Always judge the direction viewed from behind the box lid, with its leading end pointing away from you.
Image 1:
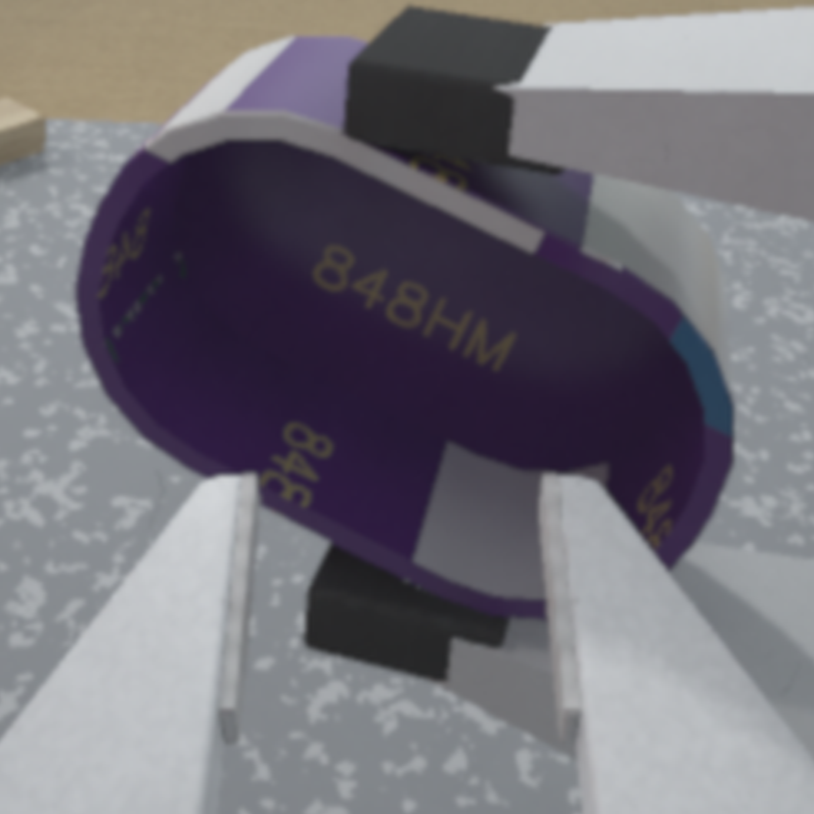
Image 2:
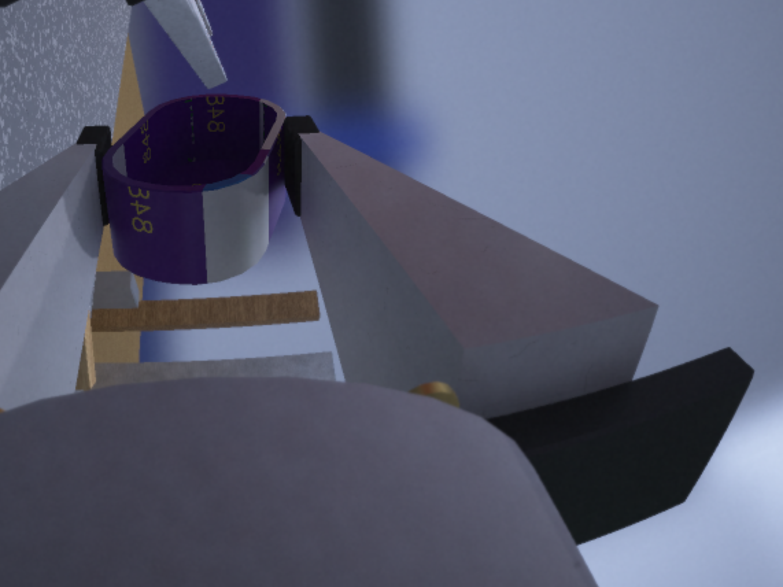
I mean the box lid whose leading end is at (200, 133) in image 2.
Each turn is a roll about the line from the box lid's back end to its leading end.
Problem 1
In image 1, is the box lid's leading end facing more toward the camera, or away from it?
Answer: Toward
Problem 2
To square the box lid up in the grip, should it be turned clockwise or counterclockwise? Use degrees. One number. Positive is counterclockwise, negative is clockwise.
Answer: -18.6
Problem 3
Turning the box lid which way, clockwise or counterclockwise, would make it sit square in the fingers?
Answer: Clockwise
